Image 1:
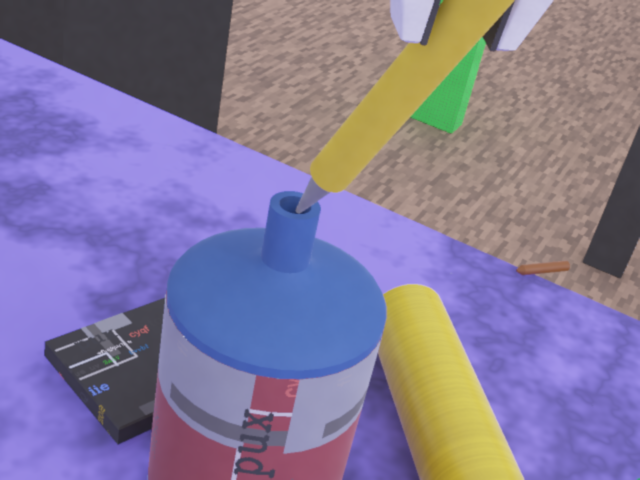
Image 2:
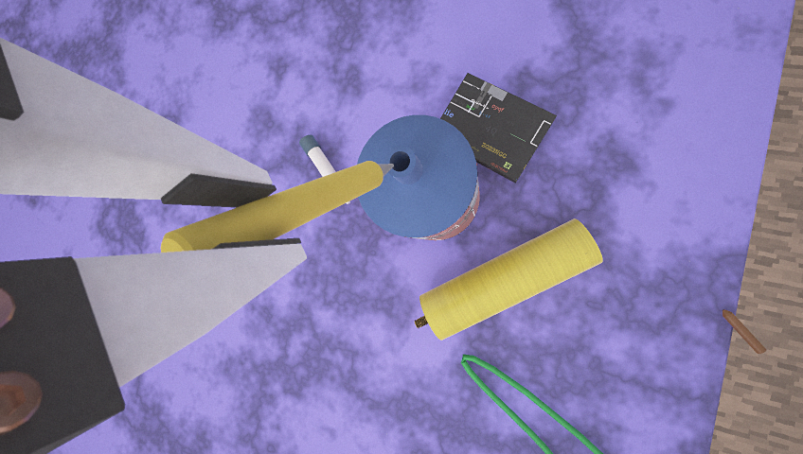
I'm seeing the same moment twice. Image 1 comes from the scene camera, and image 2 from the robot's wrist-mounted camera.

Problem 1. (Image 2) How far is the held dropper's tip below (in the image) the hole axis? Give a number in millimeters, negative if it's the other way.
+1.7
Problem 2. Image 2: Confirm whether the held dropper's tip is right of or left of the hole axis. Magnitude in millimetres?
left, 3.0 mm
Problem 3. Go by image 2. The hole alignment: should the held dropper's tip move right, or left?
right
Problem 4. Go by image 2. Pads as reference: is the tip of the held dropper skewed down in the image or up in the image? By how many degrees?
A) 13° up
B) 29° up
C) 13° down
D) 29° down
A
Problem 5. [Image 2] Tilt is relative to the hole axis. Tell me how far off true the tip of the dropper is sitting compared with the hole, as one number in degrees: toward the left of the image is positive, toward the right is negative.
-14°
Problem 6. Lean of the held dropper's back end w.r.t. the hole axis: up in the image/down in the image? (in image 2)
down
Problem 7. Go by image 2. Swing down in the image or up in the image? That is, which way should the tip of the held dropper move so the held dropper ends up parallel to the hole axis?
down
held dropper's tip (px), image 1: (298, 210)
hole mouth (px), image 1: (295, 204)
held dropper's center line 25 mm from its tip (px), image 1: (345, 155)
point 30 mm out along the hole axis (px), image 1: (315, 98)
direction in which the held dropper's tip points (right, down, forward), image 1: [-0.45, 0.49, 0.75]
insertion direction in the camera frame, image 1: [-0.17, 0.81, 0.56]
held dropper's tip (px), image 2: (392, 165)
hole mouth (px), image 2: (399, 161)
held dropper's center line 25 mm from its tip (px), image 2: (358, 179)
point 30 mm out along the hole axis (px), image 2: (377, 139)
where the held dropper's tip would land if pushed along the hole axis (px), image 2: (392, 165)
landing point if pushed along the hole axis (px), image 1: (298, 212)
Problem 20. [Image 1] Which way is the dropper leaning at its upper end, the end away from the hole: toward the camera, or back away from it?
Toward the camera
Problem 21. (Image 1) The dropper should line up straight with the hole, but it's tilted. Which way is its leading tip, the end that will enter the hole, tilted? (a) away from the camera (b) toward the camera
a
